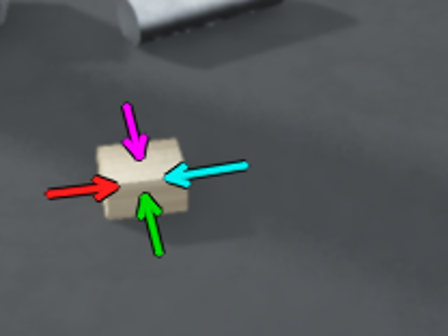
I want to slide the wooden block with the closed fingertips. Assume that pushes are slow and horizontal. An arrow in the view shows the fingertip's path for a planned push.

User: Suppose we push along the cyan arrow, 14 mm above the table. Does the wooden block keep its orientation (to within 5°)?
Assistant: No.
